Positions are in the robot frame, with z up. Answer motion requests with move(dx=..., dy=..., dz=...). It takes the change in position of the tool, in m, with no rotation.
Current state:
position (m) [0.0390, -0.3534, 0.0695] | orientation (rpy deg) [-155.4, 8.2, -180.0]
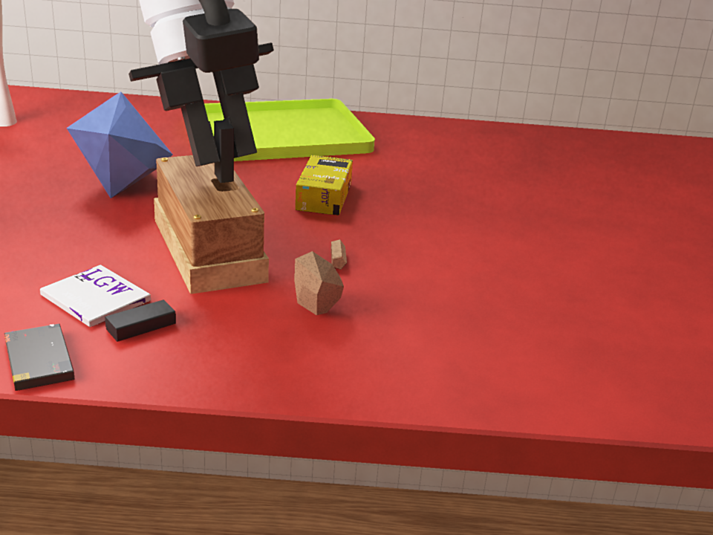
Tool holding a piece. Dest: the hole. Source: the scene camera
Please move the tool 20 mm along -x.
move(dx=-0.0200, dy=0.0000, dz=0.0000)
